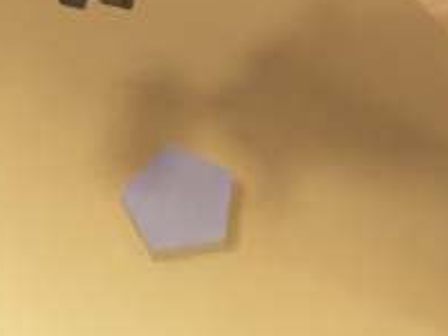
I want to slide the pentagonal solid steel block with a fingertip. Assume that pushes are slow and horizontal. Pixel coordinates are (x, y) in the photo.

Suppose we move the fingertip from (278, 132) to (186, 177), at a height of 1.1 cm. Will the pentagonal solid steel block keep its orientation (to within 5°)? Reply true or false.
false

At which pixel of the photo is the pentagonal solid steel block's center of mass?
(180, 205)

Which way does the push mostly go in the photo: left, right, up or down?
left
